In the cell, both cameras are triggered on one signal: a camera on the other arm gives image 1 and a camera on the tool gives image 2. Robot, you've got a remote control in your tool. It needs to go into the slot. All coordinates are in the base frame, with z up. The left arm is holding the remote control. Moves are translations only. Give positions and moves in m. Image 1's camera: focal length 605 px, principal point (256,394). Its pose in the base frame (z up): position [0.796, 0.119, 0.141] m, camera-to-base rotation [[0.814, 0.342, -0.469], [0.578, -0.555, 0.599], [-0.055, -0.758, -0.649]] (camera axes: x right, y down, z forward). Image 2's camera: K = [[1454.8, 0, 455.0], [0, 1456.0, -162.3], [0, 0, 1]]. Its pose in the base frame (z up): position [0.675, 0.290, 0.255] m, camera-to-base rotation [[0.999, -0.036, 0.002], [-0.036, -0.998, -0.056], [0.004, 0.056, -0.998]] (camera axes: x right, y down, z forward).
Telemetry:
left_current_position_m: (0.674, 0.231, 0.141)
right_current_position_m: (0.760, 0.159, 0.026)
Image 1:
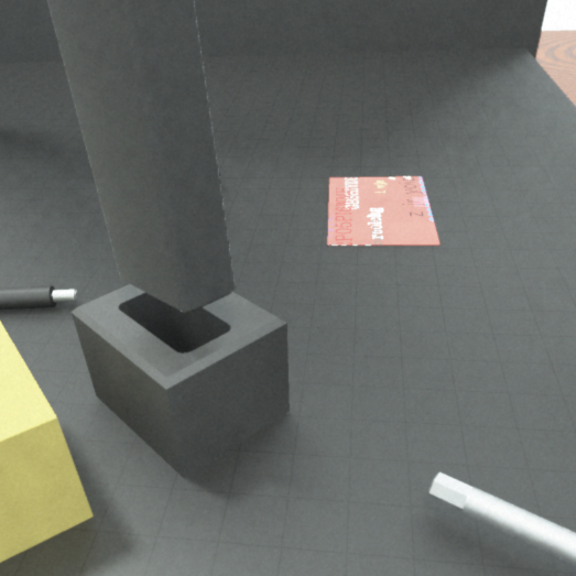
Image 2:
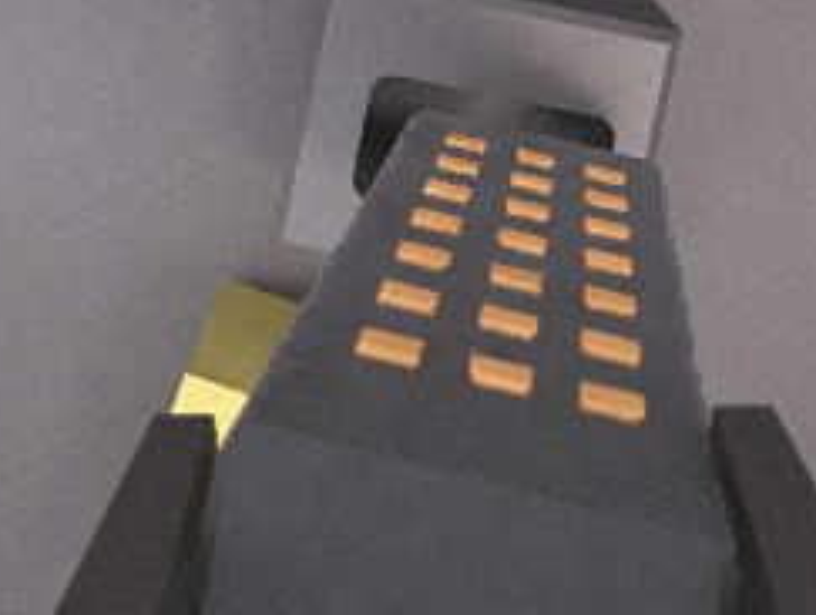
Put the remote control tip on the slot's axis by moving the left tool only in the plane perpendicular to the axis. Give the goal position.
(0.668, 0.233, 0.141)
